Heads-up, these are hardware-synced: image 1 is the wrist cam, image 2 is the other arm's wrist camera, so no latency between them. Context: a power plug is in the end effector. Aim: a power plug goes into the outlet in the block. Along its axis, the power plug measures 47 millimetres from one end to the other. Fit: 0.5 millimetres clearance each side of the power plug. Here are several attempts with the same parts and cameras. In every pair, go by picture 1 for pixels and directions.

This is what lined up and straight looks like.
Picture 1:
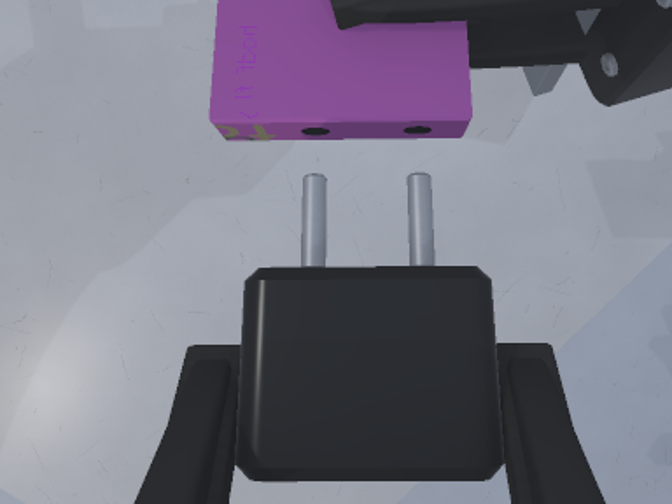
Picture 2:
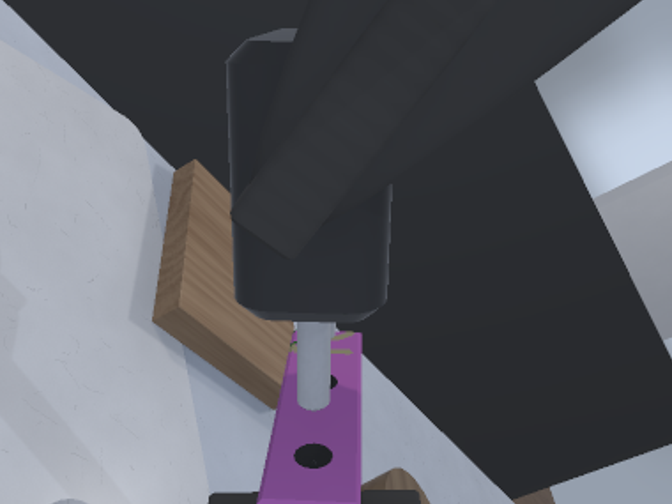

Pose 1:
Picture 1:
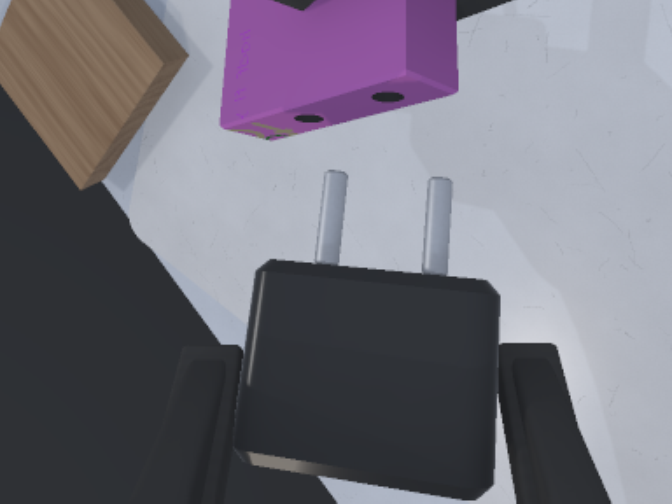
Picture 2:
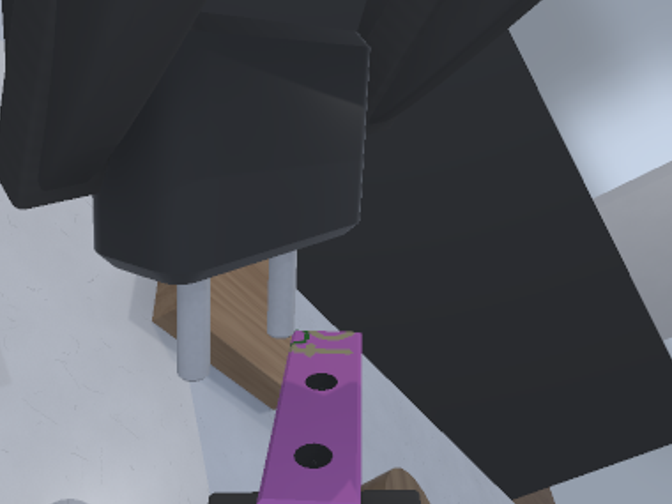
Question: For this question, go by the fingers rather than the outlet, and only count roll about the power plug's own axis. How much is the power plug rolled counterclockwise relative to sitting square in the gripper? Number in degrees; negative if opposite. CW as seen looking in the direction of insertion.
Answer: 10

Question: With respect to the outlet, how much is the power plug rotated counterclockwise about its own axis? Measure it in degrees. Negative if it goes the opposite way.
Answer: -32

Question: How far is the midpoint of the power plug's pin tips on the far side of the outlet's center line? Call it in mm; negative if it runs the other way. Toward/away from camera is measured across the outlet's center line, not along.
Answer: 9.0
